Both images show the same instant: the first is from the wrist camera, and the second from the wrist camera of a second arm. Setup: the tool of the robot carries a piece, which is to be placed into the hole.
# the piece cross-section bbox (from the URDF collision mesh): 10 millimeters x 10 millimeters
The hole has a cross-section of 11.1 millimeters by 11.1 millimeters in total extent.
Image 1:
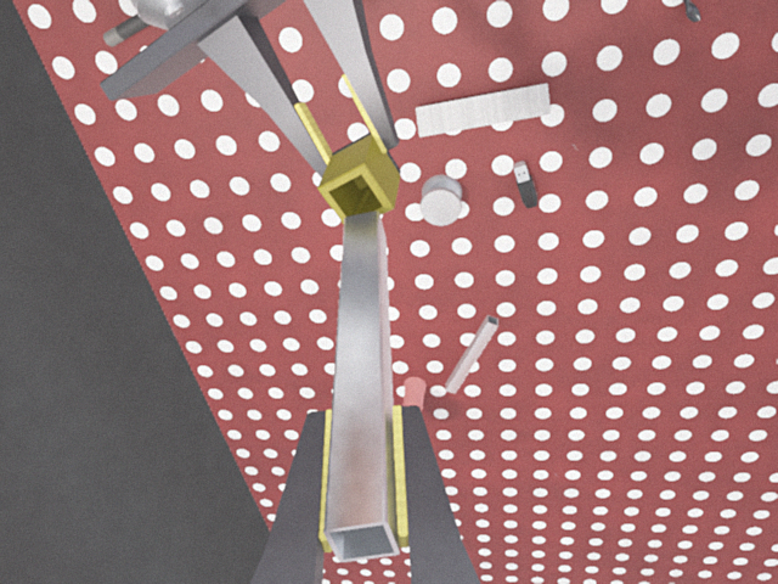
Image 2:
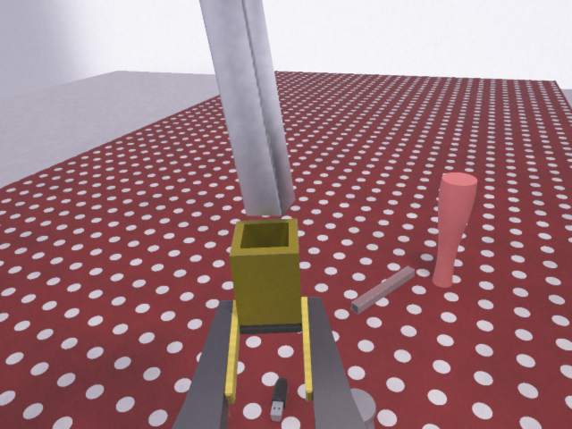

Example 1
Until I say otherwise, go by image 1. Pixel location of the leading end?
(365, 229)
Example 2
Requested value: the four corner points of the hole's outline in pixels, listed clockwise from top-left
(328, 191), (361, 174), (383, 206), (350, 222)
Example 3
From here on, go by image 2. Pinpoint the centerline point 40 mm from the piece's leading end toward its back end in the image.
(238, 36)
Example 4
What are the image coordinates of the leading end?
(271, 206)
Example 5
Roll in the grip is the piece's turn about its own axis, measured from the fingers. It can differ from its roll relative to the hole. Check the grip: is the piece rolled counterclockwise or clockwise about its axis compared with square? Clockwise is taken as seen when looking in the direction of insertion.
Counterclockwise
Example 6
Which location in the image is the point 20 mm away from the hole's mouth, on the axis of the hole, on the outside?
(258, 155)
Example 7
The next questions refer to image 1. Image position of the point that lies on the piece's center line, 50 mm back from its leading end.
(364, 353)
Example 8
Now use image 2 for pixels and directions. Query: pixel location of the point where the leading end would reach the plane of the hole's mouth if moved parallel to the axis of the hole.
(272, 218)
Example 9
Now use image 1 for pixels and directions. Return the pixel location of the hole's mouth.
(355, 199)
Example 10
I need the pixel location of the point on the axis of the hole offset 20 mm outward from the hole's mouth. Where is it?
(343, 237)
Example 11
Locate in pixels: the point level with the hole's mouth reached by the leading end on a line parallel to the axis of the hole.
(367, 223)
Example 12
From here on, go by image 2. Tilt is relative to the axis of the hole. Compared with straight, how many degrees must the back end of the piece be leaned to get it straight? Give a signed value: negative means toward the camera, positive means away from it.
-5°
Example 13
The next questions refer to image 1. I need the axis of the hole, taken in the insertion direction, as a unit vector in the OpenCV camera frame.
[0.10, -0.61, 0.79]
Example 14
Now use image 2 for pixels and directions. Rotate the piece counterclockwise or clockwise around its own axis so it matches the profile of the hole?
Counterclockwise
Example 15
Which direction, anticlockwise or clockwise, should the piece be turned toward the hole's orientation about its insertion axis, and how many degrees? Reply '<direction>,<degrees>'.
anticlockwise,19
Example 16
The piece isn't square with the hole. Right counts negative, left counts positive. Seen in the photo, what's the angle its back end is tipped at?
6°
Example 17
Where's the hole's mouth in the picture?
(265, 234)
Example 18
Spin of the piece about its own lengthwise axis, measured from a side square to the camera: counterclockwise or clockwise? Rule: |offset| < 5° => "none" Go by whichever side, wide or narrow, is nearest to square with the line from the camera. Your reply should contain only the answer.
Clockwise
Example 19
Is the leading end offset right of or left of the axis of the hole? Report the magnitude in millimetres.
Right, 2.0 mm
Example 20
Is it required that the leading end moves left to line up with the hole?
Yes
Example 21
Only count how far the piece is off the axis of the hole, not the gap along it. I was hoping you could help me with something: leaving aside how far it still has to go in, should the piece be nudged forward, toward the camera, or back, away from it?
forward
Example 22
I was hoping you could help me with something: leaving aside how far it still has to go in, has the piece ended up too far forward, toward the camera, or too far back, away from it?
back
